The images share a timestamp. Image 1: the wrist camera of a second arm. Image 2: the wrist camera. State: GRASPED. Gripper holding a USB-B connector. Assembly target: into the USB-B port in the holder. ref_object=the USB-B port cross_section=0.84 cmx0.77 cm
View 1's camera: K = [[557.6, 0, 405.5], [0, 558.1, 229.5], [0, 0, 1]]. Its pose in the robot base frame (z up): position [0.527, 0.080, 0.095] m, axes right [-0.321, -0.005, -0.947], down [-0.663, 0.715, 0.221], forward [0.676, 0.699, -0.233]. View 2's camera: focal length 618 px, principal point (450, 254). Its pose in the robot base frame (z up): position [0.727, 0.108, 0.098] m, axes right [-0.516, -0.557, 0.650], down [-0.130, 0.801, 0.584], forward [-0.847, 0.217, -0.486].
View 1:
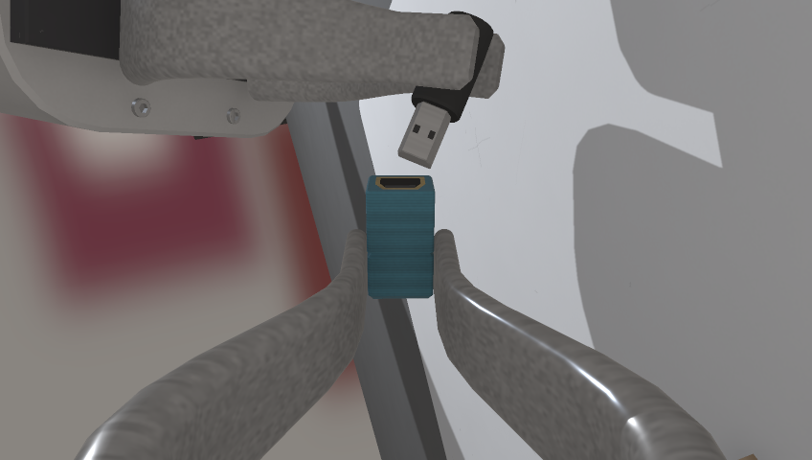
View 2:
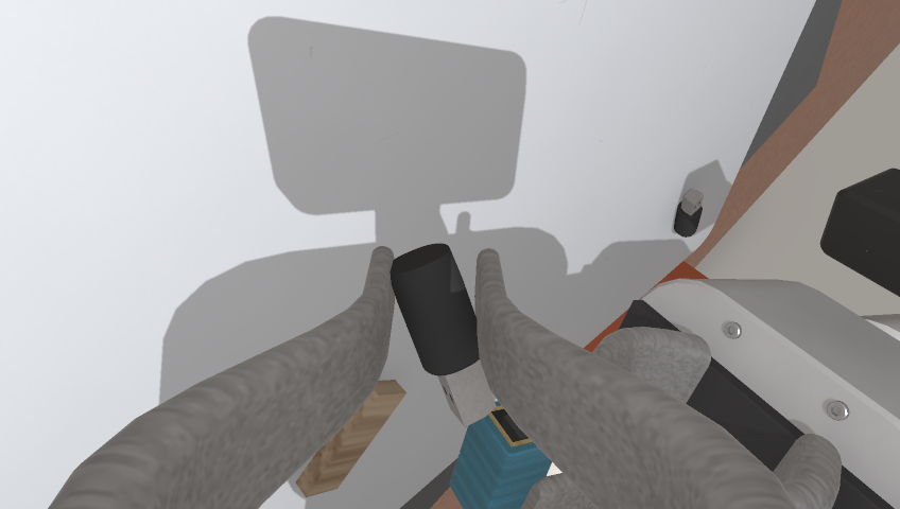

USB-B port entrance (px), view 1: (400, 182)
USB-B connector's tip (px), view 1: (413, 159)
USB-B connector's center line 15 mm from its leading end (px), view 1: (439, 98)
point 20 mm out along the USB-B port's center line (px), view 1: (400, 83)
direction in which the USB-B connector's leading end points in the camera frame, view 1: [-0.39, 0.92, -0.07]
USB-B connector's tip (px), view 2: (474, 410)
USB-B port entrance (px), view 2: (517, 423)
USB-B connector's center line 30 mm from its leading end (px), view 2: (422, 272)
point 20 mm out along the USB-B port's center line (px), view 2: (547, 343)
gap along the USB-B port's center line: 3 mm
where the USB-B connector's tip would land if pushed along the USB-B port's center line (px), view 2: (471, 420)
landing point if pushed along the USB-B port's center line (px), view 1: (413, 172)
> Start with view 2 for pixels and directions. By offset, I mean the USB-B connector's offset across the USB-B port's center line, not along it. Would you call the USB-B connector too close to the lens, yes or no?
Yes
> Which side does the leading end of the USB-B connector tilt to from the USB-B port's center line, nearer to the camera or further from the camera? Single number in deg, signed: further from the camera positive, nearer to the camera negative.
0
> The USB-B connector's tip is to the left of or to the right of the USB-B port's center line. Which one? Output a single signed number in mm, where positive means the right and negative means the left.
-9
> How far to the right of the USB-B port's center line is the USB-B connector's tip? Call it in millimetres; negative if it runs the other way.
-9
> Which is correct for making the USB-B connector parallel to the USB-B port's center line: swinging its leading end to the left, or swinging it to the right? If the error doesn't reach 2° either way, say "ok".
left
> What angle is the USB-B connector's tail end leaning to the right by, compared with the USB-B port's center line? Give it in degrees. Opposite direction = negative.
-33
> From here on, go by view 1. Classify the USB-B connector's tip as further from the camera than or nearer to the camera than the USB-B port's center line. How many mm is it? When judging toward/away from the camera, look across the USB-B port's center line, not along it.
further, 9 mm
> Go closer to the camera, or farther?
Closer.
